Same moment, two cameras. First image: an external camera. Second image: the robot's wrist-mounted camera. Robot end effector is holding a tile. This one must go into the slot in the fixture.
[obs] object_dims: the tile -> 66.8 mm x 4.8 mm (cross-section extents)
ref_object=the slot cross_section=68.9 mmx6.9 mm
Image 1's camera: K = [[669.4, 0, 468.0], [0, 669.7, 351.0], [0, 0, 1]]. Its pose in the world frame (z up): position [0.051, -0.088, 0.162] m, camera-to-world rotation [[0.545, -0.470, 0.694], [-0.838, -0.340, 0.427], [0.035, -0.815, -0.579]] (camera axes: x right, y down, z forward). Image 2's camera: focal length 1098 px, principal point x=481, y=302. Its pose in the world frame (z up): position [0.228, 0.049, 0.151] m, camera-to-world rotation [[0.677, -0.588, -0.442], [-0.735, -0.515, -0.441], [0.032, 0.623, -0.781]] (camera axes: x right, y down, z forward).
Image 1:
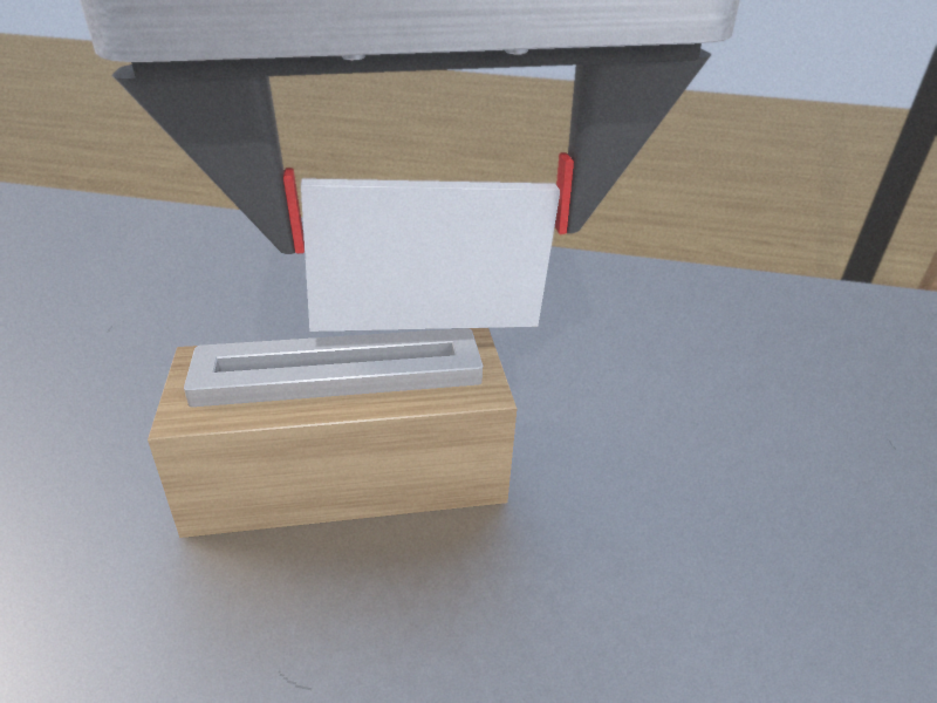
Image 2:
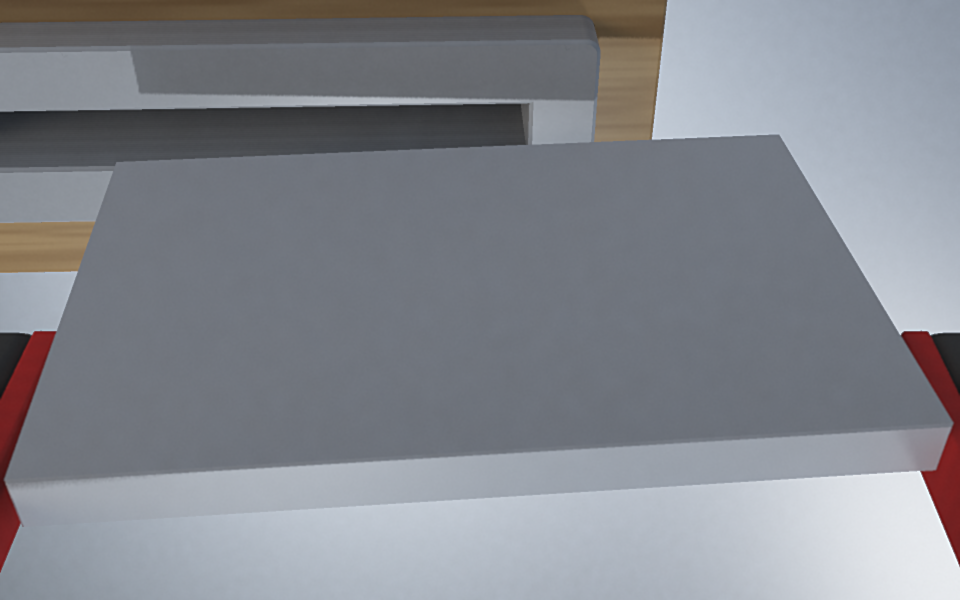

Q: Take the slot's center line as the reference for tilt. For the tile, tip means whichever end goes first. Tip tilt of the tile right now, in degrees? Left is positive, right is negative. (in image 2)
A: +3°

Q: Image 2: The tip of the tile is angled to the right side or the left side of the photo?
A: It is angled to the left side.

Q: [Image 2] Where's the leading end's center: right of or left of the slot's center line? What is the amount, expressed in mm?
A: right, 25 mm

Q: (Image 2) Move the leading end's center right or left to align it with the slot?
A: left

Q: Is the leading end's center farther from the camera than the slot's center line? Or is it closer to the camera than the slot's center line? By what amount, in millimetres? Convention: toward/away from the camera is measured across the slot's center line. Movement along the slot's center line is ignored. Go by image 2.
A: closer, 6 mm

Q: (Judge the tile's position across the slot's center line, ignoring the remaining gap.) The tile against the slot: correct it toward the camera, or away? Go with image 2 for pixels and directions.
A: away

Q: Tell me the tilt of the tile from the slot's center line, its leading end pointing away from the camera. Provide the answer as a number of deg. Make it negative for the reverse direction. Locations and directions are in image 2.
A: 1
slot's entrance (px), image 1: x=338, y=356
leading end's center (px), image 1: x=426, y=325
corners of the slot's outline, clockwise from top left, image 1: x=217, y=357, x=452, y=341, x=455, y=354, x=214, y=371
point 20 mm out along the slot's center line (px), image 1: x=332, y=297
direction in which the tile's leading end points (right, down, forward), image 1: [-0.08, 0.83, 0.56]
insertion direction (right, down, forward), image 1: [-0.04, 0.81, 0.58]
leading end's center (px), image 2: x=454, y=167
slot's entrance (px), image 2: x=210, y=138
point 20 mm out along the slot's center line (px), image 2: x=176, y=246
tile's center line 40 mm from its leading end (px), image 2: x=488, y=447
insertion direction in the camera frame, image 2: [-0.03, -0.62, 0.78]
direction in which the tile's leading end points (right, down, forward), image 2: [-0.08, -0.61, 0.79]
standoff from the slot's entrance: 8 mm
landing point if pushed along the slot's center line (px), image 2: x=453, y=127
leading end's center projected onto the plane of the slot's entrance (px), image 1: x=426, y=348

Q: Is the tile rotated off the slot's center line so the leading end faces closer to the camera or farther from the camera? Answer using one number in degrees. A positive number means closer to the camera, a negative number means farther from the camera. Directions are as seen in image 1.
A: 1
